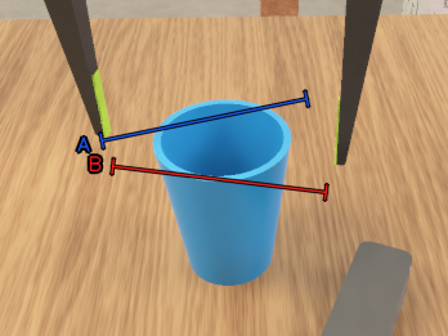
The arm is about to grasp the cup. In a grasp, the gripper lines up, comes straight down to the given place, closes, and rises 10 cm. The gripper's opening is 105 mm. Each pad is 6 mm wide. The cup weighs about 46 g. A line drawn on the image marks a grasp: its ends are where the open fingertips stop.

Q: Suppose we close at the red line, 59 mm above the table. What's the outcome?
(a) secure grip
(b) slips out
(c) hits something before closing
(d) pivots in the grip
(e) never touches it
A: a
